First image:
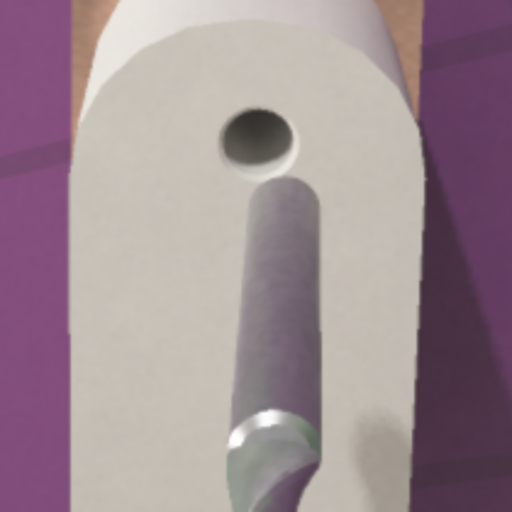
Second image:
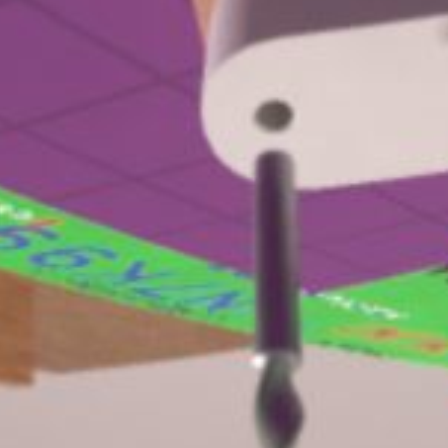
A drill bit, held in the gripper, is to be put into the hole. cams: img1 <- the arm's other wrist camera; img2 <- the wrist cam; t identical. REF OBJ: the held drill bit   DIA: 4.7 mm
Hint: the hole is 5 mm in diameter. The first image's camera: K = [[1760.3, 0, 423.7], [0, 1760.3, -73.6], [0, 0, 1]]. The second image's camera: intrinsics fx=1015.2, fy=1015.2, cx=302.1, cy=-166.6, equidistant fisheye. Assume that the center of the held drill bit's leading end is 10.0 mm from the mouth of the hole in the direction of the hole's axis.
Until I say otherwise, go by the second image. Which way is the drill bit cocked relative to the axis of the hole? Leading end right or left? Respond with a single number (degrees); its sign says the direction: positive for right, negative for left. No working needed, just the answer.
-2
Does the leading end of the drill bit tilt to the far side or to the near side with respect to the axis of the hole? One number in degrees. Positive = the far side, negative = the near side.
-2
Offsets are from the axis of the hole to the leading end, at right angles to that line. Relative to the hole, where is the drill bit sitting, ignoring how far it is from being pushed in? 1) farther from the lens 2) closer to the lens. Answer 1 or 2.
2
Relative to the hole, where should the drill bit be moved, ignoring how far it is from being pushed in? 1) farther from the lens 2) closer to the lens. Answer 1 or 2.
1
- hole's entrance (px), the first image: x=258, y=144
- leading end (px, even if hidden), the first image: x=284, y=206
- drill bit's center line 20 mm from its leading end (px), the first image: x=278, y=362
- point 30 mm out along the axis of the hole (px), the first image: x=265, y=351
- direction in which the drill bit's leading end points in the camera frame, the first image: [-0.06, -0.27, 0.96]
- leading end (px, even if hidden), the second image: x=274, y=161
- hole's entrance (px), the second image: x=275, y=117
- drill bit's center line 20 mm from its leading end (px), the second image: x=276, y=294
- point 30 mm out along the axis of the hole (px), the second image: x=271, y=299
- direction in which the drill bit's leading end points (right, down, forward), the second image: [-0.03, -0.44, 0.90]
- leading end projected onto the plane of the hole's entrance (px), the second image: x=275, y=107
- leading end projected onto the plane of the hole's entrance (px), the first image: x=280, y=148
